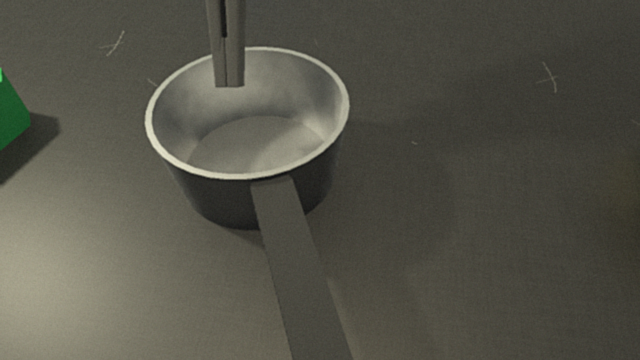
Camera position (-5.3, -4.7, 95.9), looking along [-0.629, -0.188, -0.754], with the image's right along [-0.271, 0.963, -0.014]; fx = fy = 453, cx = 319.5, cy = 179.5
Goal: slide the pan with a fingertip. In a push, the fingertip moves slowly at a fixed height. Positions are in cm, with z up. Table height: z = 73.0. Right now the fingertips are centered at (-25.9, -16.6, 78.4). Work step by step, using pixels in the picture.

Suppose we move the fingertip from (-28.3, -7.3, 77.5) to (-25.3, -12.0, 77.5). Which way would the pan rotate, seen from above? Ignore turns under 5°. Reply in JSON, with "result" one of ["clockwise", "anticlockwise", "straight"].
Center of mass: (257, 152)
Path: (383, 99) to (298, 116)
The line of the push goes through the center of mass.
That leaves almost no lever to turn it.
Answer: {"result": "straight"}
